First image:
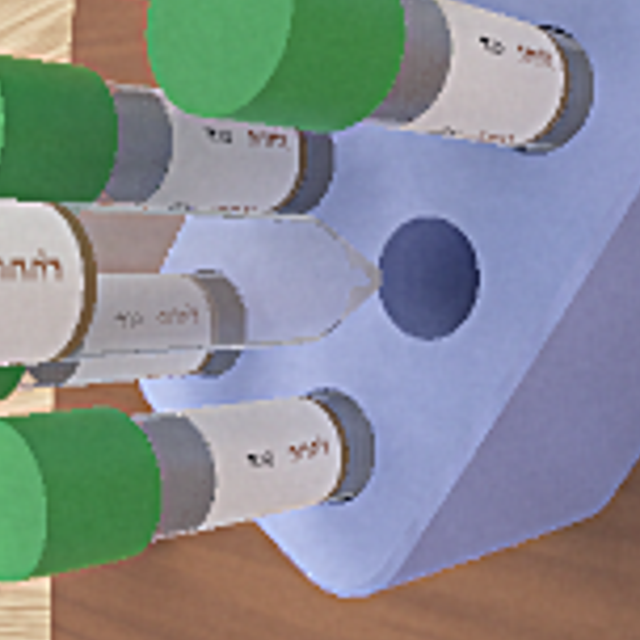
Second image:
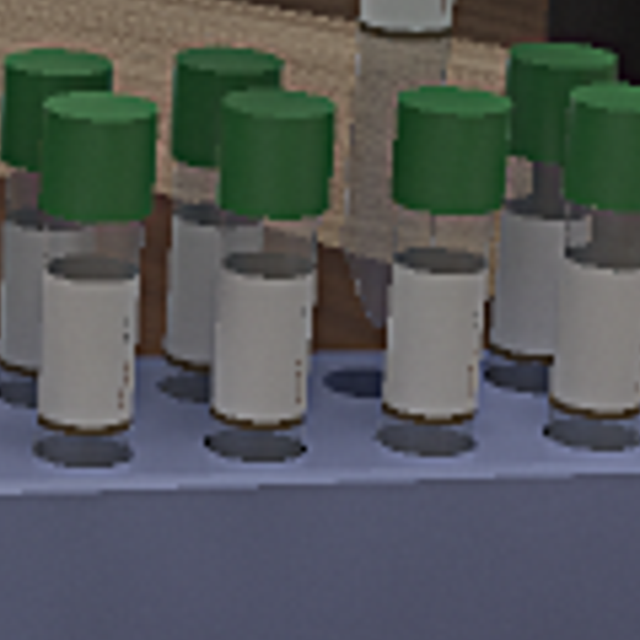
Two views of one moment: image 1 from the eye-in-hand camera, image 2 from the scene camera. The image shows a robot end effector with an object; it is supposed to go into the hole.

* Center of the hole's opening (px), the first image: (426, 278)
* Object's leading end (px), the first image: (369, 278)
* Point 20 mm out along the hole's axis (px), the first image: (313, 279)
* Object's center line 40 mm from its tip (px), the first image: (80, 282)
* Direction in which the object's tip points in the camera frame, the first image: [0.59, 0.00, 0.81]
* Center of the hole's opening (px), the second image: (370, 383)
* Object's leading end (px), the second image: (380, 323)
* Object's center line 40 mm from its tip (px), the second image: (402, 55)
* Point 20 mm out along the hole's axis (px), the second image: (380, 253)
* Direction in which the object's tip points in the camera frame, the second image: [-0.03, 0.95, 0.32]
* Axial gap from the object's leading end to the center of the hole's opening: 9.5 mm
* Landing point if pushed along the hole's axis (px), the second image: (374, 385)
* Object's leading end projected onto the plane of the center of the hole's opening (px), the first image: (420, 278)
